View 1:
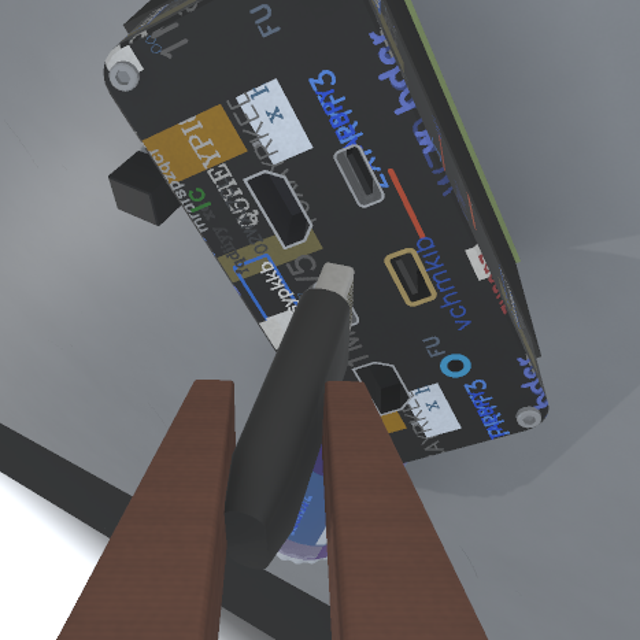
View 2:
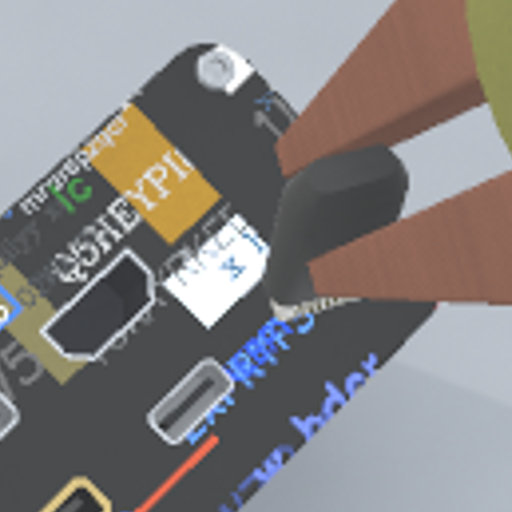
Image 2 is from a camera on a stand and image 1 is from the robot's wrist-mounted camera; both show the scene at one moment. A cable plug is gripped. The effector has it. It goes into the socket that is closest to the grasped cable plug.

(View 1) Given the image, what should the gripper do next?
Tilt the cable plug's back end 11° right and 9° toward the camera, pivoting on its tip. Roll it 28° counterclockwise, as seen from its back end. Move the cable plug 2.0 mm right and 4.0 mm away from the camera. Then guide it straight in.
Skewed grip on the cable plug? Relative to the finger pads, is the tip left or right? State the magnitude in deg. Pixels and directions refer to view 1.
Right, 17°
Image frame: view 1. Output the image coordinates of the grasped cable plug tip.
(338, 295)
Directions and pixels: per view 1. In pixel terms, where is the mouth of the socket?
(359, 176)
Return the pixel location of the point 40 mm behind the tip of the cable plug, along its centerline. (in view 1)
(246, 540)
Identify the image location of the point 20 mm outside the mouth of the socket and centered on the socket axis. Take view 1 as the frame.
(356, 225)
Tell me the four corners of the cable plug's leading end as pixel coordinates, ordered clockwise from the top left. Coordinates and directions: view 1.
(324, 260), (354, 266), (351, 327), (323, 321)
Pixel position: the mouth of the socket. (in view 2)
(191, 401)
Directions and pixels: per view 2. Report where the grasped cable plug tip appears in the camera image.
(316, 295)
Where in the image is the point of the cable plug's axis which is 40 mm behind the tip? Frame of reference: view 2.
(351, 168)
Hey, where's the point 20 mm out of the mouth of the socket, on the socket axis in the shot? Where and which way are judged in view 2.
(231, 367)
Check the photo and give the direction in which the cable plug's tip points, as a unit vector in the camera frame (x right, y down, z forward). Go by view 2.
[-0.18, 0.39, 0.90]
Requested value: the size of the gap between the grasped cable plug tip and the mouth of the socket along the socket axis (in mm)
47.9 mm
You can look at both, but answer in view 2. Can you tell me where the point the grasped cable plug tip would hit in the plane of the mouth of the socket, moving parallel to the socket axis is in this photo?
(212, 382)
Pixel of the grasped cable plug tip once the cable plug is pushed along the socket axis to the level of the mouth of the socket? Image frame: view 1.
(351, 158)
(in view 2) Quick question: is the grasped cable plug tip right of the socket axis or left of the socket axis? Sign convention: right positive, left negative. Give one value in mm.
3.1
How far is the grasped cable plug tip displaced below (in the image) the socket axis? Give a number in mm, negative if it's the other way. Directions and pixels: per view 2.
-3.2
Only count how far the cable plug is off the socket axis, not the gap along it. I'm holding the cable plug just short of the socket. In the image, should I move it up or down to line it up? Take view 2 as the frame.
down
